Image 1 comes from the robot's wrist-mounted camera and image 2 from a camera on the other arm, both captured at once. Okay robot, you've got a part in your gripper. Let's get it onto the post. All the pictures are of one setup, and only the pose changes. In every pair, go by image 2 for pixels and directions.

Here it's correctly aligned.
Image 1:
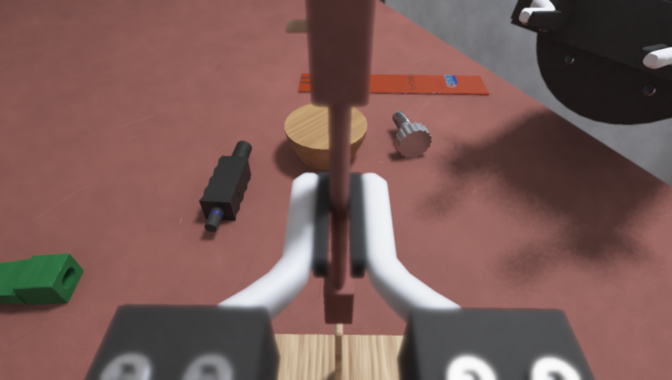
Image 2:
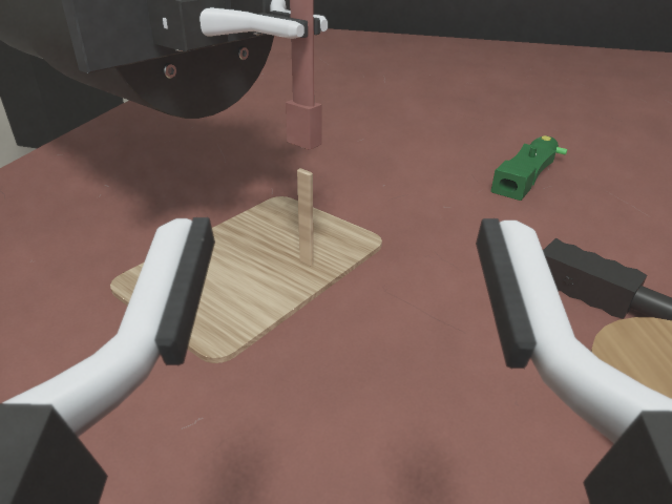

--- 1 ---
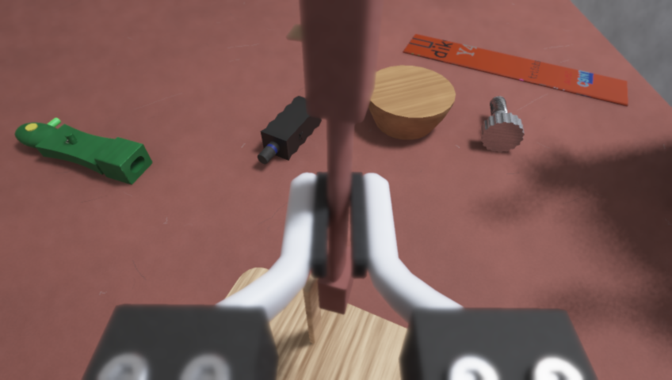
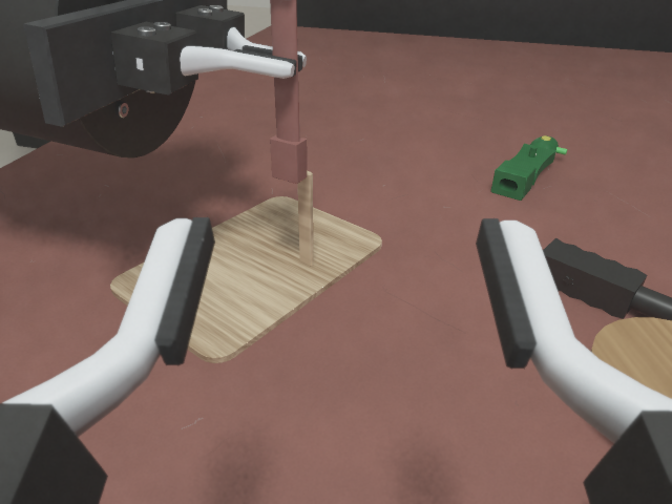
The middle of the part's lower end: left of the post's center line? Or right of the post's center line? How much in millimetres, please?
5 mm left
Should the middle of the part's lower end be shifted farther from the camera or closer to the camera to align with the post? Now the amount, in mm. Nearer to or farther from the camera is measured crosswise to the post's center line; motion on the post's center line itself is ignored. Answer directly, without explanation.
5 mm farther
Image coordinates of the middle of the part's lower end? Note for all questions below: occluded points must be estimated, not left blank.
[289, 177]
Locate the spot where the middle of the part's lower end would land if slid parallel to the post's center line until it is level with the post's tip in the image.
[289, 177]
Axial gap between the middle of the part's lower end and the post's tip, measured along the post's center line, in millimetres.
0 mm

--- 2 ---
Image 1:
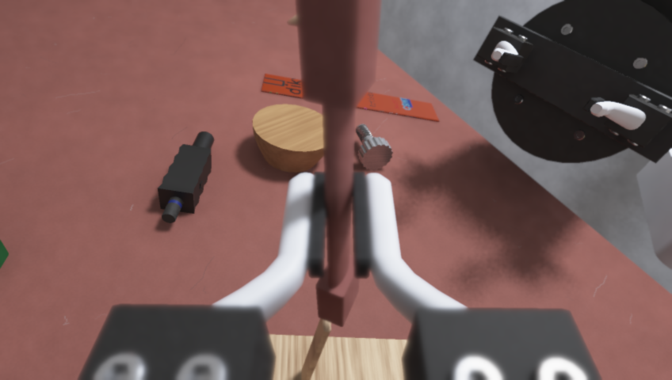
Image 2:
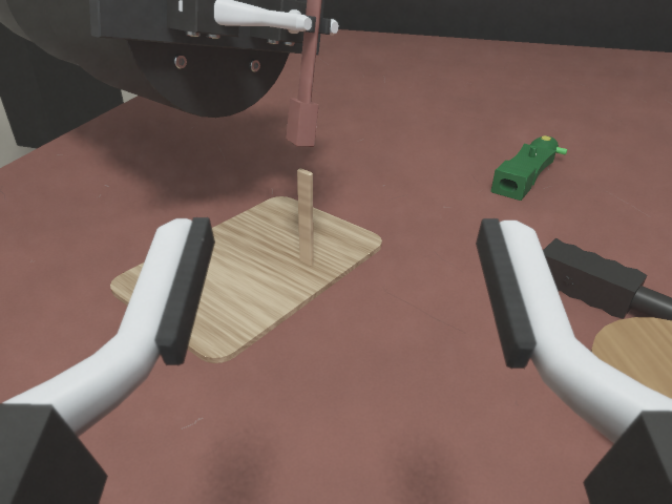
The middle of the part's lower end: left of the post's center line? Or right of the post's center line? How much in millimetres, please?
2 mm left
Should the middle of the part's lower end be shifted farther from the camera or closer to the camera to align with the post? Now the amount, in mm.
0 mm
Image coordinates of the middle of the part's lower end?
[299, 143]
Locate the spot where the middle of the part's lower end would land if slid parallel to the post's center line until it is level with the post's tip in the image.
[300, 170]
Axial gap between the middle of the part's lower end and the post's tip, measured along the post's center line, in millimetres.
10 mm

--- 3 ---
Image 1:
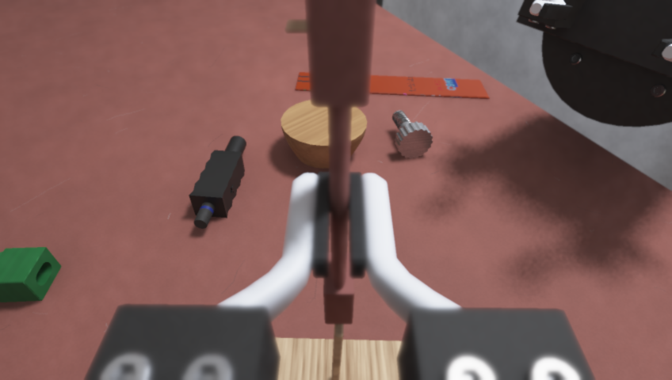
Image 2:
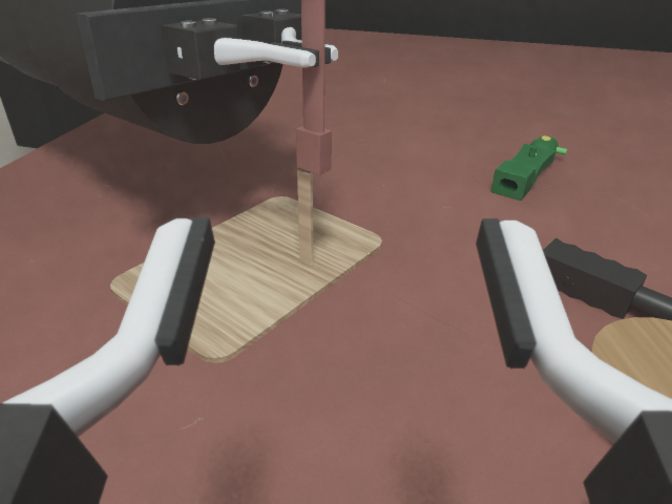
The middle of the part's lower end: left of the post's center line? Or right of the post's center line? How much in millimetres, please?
3 mm right
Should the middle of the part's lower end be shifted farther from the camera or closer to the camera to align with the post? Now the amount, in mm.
3 mm farther
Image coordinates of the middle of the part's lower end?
[314, 168]
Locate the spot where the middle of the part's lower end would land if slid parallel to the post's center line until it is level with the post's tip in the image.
[314, 173]
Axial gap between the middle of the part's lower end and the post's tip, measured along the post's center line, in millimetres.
2 mm

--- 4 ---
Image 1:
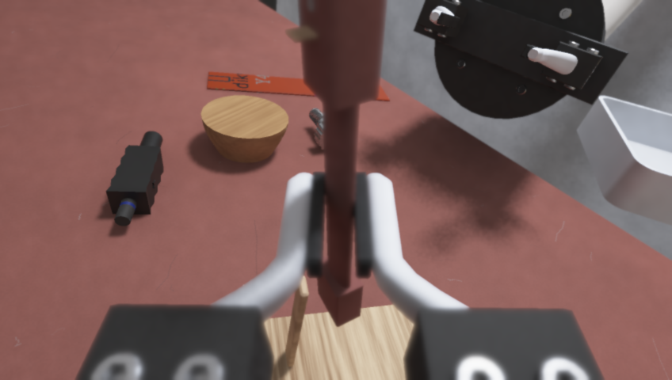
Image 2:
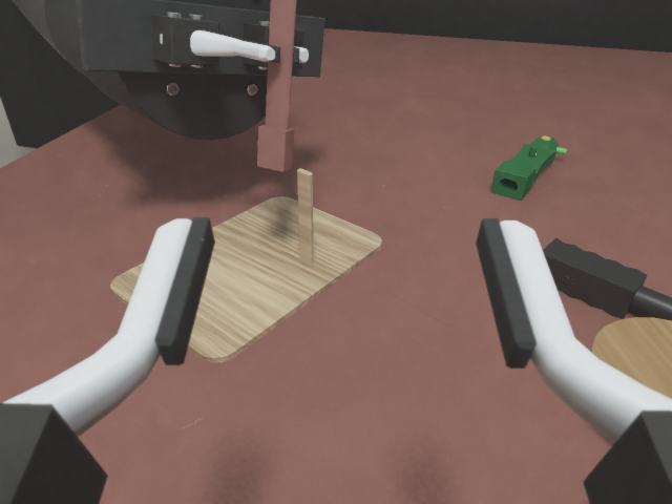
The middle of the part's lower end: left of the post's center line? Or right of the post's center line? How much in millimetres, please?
11 mm left
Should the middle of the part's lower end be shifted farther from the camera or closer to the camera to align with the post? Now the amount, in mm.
0 mm
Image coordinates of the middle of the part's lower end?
[274, 167]
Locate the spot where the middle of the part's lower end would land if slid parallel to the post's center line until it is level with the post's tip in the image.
[274, 171]
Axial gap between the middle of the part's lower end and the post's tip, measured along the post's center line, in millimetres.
1 mm

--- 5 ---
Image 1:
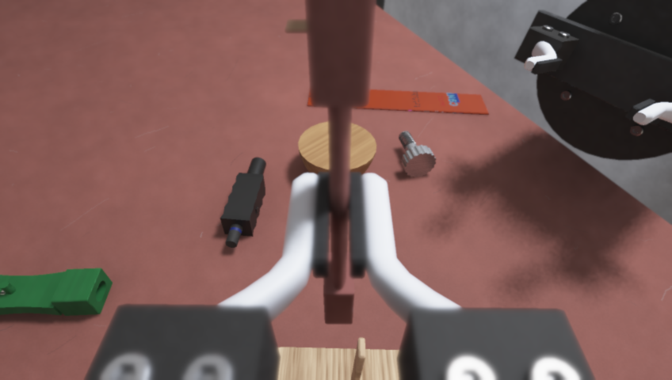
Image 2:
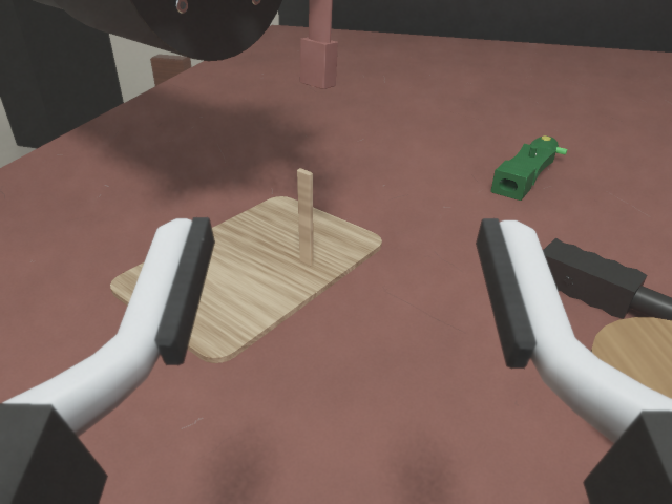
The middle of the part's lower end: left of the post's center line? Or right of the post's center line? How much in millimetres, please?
5 mm right
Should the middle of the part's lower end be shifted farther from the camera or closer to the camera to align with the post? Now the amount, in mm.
7 mm closer
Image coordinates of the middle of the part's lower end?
[317, 84]
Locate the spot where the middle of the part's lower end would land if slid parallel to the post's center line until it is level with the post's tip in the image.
[318, 162]
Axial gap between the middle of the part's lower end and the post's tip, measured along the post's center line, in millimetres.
28 mm
